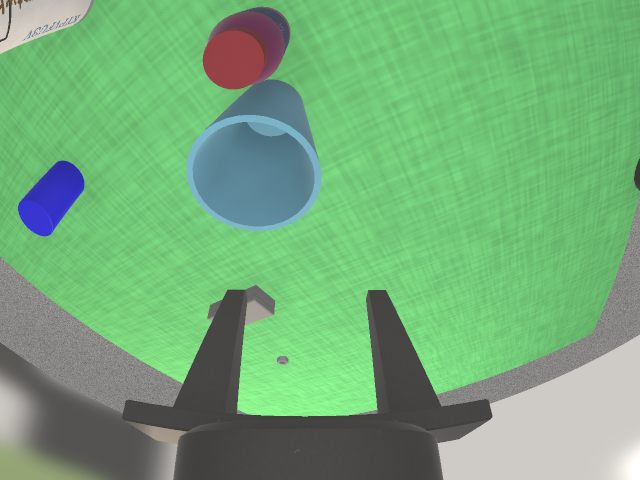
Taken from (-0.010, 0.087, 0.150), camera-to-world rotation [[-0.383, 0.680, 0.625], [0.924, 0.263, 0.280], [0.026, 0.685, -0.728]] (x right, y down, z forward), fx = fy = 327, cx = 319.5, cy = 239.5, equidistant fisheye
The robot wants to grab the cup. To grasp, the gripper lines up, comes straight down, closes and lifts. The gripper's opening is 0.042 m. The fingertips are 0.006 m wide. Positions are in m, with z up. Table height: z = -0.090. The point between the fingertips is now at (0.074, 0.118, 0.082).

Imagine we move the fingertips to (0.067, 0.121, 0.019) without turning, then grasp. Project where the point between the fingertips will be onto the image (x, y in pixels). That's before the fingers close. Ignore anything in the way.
(317, 180)

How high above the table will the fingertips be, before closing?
0.109 m

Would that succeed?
No

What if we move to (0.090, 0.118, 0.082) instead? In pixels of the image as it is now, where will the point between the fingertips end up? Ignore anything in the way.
(291, 318)

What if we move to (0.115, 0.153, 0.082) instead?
(344, 358)

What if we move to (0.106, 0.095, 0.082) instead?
(224, 325)

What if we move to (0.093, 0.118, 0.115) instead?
(286, 405)
